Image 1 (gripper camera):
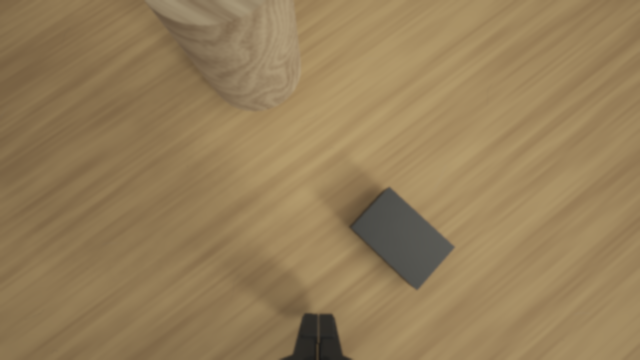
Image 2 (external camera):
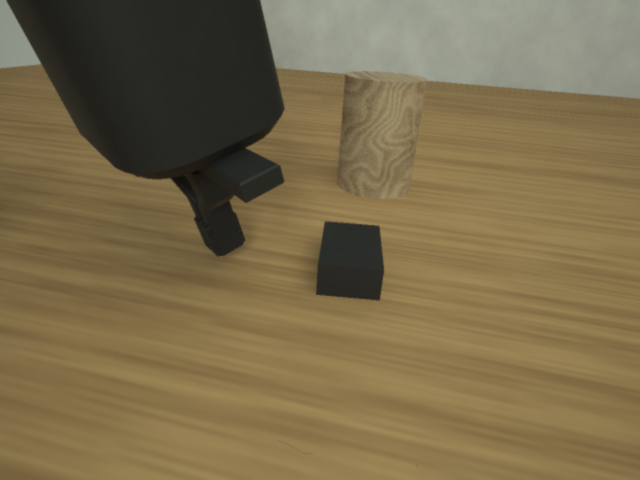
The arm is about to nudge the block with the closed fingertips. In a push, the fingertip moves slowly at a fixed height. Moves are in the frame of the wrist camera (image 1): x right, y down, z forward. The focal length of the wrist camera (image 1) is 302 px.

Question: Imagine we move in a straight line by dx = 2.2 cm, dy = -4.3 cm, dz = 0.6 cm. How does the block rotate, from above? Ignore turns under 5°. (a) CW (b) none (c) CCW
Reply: a

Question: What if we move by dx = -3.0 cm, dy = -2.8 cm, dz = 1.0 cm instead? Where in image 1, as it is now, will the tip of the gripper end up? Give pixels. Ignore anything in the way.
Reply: [252, 255]

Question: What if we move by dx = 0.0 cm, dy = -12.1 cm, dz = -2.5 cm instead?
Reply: [317, 2]
